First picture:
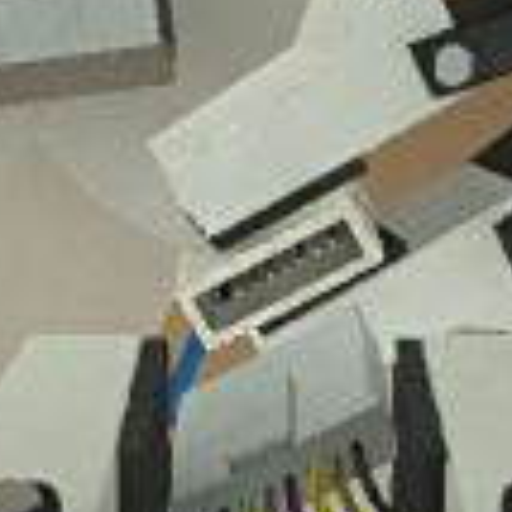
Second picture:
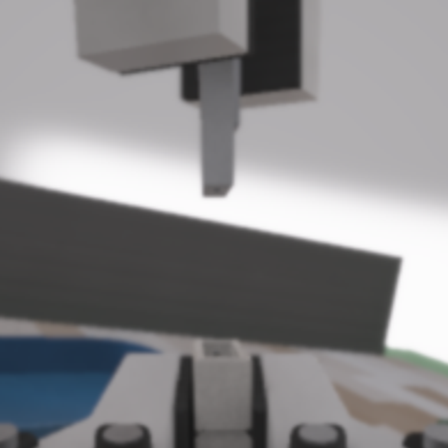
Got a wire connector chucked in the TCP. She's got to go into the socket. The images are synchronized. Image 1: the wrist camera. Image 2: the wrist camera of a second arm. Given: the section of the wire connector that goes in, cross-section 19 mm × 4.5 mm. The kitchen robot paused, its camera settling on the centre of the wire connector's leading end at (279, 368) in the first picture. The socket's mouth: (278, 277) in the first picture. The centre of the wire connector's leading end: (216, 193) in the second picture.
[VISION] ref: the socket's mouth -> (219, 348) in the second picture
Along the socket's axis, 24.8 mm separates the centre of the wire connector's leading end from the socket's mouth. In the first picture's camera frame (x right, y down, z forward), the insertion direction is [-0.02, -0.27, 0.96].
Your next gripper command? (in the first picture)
It's lined up and straight, so guide it straight in.
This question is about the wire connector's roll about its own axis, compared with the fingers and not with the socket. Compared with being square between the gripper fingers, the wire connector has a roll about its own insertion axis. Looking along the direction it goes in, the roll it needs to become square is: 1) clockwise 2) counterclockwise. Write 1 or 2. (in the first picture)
1
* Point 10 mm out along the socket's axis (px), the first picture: (278, 310)
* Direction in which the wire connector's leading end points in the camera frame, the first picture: [-0.01, -0.27, 0.96]
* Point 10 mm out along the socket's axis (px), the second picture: (218, 285)
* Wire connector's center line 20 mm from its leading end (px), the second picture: (215, 68)
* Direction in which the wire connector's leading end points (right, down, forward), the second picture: [0.01, 1.00, 0.00]
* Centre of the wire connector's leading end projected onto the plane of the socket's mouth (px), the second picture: (218, 348)
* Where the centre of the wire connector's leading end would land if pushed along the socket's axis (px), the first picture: (279, 277)
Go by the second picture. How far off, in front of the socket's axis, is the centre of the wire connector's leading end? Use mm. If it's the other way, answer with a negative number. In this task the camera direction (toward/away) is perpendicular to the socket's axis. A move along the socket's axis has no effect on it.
0.1
